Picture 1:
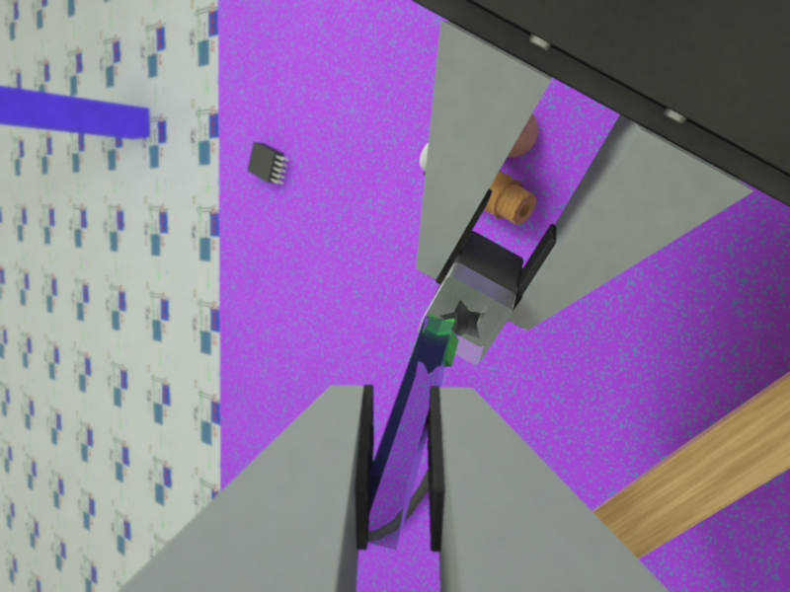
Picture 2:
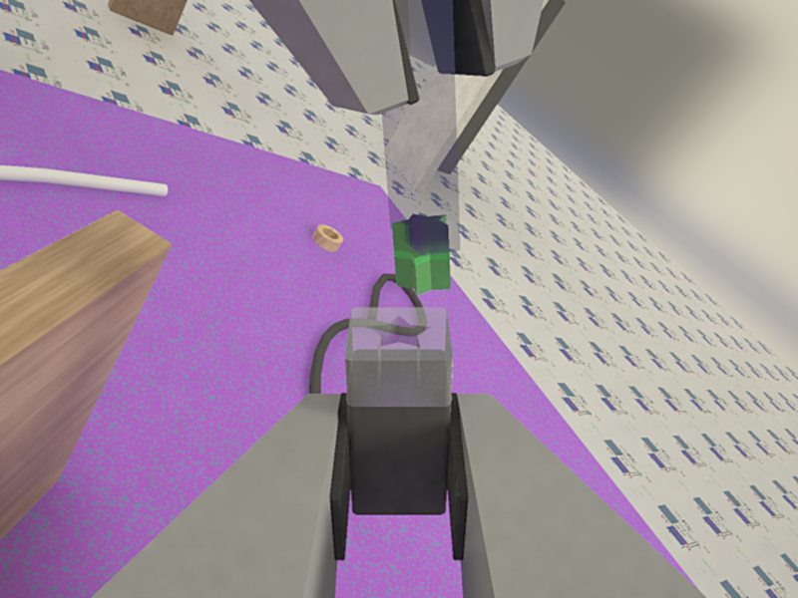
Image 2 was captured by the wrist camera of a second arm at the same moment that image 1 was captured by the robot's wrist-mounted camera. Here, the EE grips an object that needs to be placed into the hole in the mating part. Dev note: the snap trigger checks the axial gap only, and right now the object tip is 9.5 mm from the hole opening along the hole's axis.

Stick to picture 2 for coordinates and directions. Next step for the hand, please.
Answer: Tilt the object's rear end 3.9° right and 4.3° to the near side, pivoting on its tip. Twist it 17.9° clockwise, as seen from its rear end. Shift the object 0.0046 m left. Then guide it straight in.
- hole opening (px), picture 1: (463, 321)
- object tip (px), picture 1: (440, 329)
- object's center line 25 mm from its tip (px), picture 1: (419, 395)
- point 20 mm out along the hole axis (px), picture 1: (448, 361)
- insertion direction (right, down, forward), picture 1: [0.25, -0.41, 0.88]
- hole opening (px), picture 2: (399, 332)
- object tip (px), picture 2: (425, 284)
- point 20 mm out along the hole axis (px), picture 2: (399, 226)
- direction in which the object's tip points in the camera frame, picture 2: [0.07, 0.92, 0.39]
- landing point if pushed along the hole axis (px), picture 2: (424, 332)
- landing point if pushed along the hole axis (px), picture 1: (447, 312)
